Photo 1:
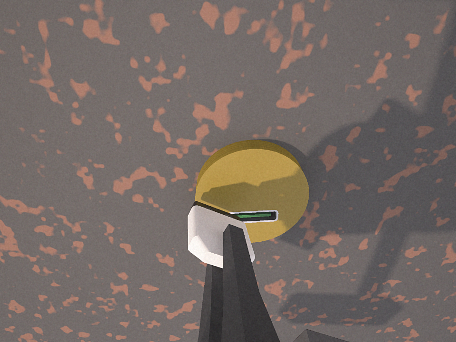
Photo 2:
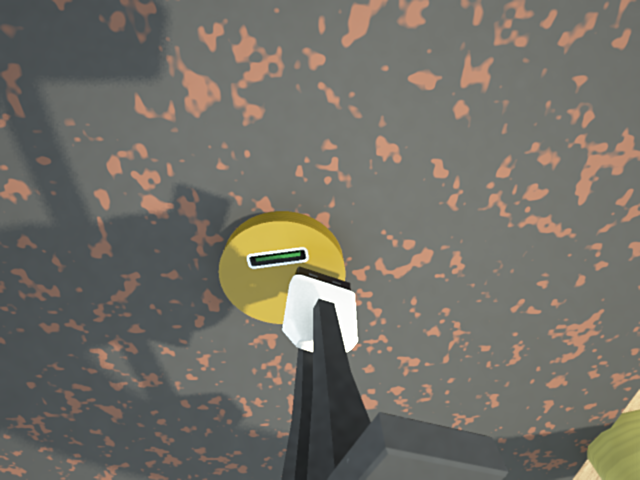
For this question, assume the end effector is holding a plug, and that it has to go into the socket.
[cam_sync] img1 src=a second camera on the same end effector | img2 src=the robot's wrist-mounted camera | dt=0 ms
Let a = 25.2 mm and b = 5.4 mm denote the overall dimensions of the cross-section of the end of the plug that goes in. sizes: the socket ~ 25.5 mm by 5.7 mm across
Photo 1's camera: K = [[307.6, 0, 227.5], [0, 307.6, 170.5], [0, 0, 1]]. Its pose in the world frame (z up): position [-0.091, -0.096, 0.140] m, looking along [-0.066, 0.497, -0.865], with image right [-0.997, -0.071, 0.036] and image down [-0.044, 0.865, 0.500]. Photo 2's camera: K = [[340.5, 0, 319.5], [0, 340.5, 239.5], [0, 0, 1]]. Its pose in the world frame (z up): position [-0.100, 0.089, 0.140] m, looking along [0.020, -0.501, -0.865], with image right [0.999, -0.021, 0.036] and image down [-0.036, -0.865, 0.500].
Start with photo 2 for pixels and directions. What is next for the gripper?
Tilt the plug's rear end 4.0 degrees to the right and 6.8 degrees toward the viewer, pivoting on its leading end. Roll it 29.5 degrees anticlockwise, as seen from its rear end. Shift the plug 20.4 mm to the left and 5.7 mm toward the viewer. Then slide it straight in.
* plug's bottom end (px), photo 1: (215, 213)
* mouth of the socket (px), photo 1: (252, 216)
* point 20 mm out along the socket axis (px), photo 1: (257, 243)
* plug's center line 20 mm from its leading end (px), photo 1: (219, 237)
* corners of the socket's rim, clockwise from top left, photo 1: (228, 213), (276, 211), (276, 219), (228, 222)
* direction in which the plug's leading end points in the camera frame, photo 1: [-0.12, -0.40, 0.91]
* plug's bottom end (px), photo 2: (323, 278)
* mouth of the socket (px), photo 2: (277, 258)
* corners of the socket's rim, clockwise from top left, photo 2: (248, 256), (304, 248), (306, 259), (251, 266)
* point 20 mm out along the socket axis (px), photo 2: (274, 285)
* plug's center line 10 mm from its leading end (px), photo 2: (322, 294)
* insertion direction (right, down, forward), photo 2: [-0.04, -0.50, 0.87]
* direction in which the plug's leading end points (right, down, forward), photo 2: [0.04, -0.60, 0.80]
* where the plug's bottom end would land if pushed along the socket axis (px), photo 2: (322, 269)
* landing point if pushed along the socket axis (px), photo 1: (215, 204)
